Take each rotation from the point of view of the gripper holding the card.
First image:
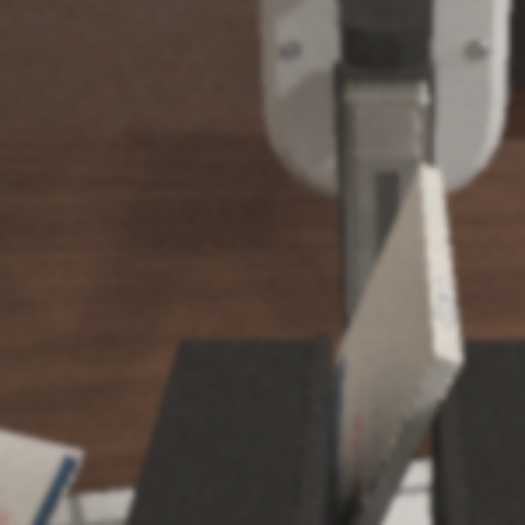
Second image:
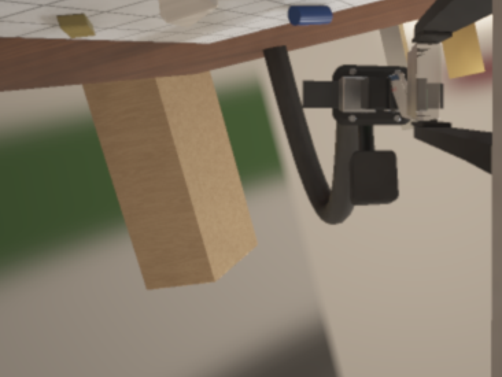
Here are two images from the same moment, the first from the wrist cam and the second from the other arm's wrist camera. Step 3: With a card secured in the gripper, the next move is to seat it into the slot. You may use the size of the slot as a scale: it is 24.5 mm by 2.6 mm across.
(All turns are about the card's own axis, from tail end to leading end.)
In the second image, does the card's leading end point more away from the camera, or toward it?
toward
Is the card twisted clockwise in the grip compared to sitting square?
yes
